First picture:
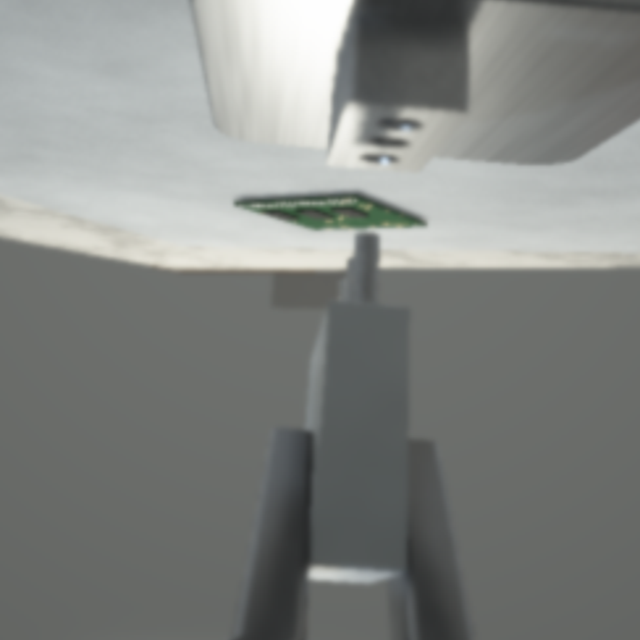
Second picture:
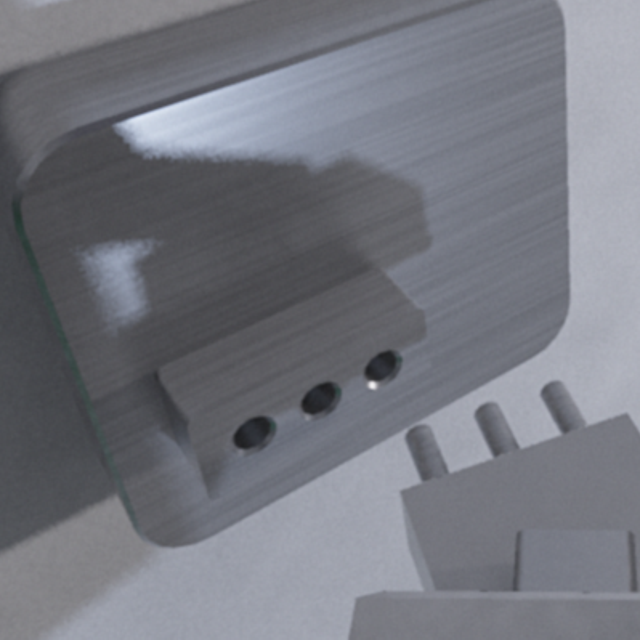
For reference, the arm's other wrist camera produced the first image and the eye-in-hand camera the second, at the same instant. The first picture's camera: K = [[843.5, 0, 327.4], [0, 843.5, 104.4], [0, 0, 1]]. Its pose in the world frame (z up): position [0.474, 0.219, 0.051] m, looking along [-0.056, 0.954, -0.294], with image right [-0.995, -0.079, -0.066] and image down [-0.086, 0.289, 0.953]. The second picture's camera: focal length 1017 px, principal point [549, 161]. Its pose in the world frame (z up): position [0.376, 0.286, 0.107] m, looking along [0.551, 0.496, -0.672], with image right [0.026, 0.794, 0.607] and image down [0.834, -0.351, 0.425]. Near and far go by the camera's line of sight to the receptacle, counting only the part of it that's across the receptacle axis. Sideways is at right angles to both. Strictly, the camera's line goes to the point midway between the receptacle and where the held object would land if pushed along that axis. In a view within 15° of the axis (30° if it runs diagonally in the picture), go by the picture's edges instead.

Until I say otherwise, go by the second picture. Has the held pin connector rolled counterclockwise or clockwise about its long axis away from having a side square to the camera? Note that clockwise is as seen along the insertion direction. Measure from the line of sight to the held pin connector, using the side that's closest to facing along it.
clockwise

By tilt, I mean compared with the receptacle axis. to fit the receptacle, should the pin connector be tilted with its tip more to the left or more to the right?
left

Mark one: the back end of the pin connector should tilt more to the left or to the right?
right

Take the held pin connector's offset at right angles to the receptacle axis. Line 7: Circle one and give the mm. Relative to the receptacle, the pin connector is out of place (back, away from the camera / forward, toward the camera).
Back, away from the camera, 6 mm

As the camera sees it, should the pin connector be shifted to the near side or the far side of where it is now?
the near side
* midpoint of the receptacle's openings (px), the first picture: [388, 142]
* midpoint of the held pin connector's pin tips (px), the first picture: [358, 260]
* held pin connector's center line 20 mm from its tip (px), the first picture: [351, 423]
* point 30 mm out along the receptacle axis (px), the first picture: [375, 416]
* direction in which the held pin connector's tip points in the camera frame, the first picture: [0.06, -0.85, 0.53]
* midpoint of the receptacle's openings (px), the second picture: [320, 401]
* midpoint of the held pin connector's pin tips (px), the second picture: [486, 412]
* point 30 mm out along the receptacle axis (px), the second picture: [467, 589]
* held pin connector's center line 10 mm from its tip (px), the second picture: [519, 479]
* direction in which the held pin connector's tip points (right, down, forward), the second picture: [-0.39, -0.51, 0.76]
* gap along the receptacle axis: 1.2 cm
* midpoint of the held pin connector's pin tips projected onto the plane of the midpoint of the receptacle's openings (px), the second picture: [429, 352]
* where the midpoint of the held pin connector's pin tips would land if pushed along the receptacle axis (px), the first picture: [364, 168]
